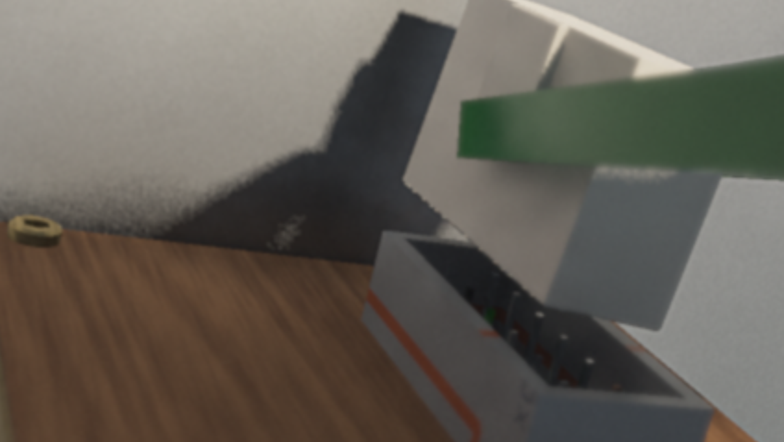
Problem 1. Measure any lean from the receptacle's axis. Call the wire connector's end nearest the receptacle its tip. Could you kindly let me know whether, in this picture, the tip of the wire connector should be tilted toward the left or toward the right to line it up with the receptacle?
The tip should be tilted toward the right.
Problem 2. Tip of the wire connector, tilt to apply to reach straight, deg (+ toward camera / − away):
-3°
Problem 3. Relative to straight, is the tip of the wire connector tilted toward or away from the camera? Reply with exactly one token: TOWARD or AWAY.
TOWARD
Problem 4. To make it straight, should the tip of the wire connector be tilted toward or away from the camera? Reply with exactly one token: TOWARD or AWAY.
AWAY
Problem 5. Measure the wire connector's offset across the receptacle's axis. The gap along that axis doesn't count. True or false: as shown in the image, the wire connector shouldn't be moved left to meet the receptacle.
True
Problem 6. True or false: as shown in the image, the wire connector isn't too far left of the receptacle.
False
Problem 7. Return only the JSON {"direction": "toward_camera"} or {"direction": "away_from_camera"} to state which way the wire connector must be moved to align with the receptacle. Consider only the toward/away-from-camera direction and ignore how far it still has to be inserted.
{"direction": "toward_camera"}
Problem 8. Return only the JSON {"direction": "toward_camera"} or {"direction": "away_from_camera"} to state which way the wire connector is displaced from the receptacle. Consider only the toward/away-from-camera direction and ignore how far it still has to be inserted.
{"direction": "away_from_camera"}
